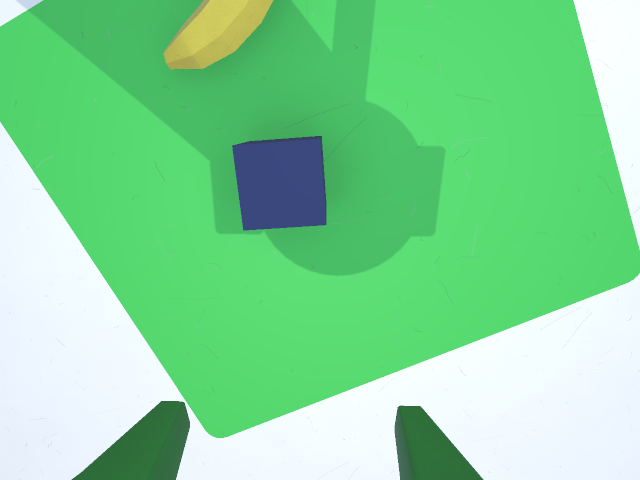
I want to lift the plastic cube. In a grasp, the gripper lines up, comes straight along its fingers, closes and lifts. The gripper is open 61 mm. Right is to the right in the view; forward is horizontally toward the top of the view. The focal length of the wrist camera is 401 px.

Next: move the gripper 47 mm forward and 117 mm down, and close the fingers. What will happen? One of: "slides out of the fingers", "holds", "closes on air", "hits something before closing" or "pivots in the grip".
hits something before closing

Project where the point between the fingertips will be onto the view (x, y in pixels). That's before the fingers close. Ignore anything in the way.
(309, 188)
